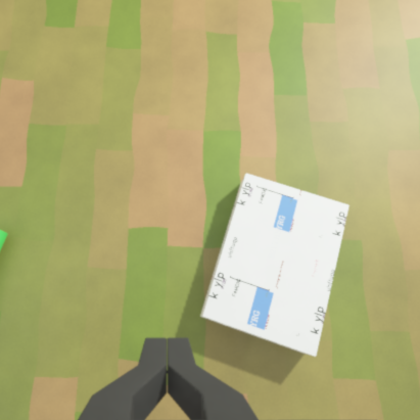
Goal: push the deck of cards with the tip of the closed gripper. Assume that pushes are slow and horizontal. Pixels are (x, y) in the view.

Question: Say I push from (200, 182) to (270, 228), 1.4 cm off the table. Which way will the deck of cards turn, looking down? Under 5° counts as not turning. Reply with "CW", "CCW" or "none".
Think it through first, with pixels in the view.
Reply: In the view, it goes mostly right.
The center of mass is at (274, 260).
The push's line passes above the center of mass.
Pushing right, above the center of mass, turns it clockwise.
Answer: CW
